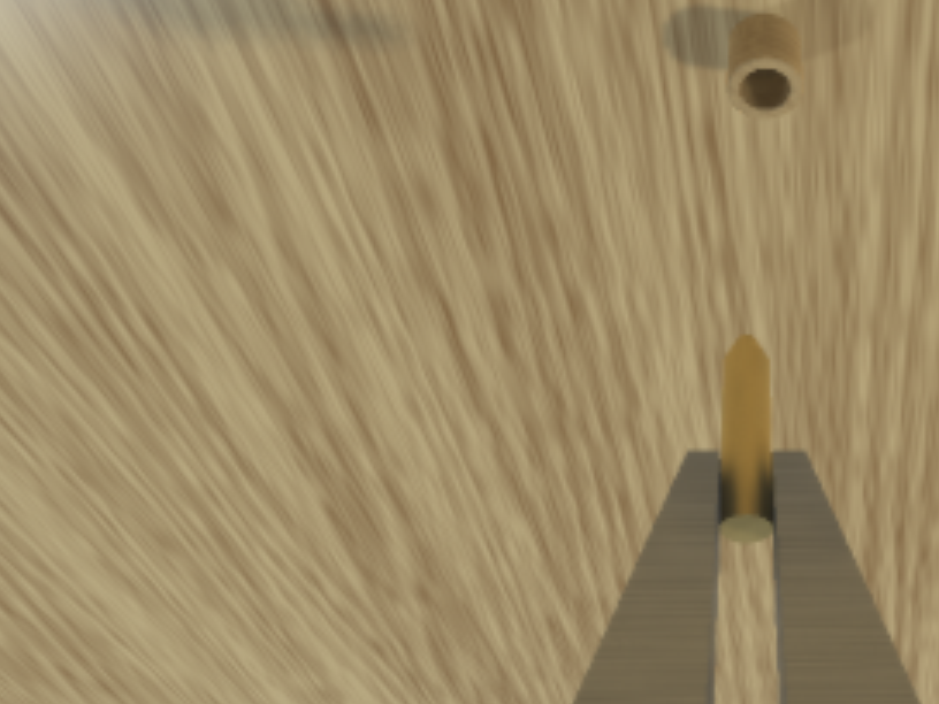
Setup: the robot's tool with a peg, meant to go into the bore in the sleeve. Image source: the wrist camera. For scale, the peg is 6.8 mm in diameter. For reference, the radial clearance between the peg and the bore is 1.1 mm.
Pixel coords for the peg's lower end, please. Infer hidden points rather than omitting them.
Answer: (746, 341)
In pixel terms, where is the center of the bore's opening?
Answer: (765, 90)
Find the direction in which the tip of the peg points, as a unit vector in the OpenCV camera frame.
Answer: [0.00, -0.70, 0.71]
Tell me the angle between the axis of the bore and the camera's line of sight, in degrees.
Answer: 37
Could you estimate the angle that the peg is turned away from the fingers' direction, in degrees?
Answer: 29
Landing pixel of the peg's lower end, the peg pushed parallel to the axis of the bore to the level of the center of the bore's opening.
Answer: (746, 113)
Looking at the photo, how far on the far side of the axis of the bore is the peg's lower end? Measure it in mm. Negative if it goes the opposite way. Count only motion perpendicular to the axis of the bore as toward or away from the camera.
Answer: 5.2
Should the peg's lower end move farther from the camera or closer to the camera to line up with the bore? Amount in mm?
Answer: 5.2 mm closer
